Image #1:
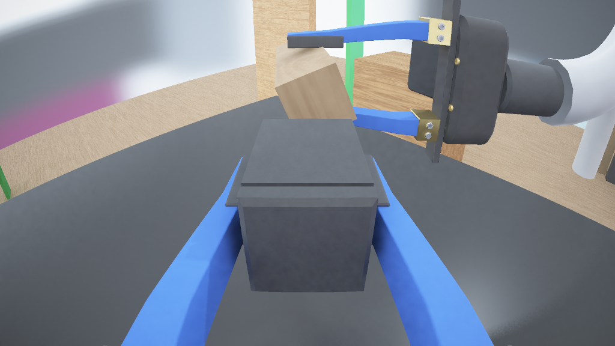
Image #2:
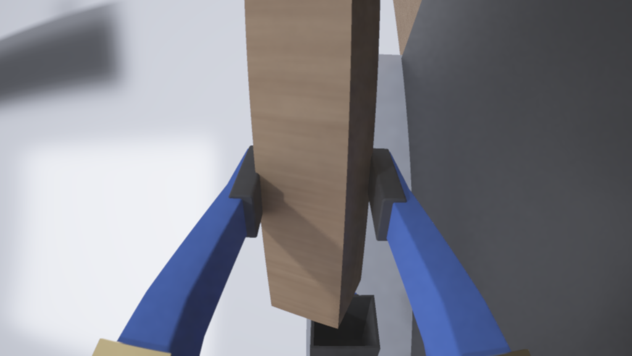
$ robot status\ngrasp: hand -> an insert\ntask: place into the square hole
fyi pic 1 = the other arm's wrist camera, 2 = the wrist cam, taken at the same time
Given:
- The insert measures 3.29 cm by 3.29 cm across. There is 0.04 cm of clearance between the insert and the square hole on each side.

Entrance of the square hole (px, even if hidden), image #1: (307, 158)
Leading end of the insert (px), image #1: (317, 103)
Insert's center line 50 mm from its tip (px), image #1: (308, 79)
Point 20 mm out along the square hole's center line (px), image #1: (307, 140)
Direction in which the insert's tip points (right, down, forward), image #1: [0.08, 0.51, -0.86]
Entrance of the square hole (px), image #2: (344, 320)
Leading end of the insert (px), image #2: (317, 293)
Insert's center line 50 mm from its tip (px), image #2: (317, 206)
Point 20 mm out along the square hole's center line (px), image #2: (347, 299)
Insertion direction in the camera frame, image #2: [-0.02, 0.84, 0.55]
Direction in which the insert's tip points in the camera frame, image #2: [0.00, 0.88, 0.47]
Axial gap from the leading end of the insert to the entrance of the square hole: 32 mm
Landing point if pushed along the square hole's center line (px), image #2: (316, 327)
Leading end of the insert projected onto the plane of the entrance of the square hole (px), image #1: (319, 125)

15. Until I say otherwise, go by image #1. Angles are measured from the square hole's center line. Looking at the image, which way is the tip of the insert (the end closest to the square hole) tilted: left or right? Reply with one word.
right

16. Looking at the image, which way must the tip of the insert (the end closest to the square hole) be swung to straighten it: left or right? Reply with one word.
left

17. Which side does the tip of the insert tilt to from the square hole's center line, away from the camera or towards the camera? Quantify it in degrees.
Away, 1°

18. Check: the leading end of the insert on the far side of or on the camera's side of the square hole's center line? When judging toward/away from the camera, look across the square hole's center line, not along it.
Camera's side

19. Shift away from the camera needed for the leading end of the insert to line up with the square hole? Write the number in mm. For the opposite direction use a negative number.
15

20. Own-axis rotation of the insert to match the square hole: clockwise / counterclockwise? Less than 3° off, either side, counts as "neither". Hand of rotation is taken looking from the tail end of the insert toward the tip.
Counterclockwise

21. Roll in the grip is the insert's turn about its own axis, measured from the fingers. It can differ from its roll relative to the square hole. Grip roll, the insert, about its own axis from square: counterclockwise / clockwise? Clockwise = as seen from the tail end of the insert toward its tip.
Clockwise
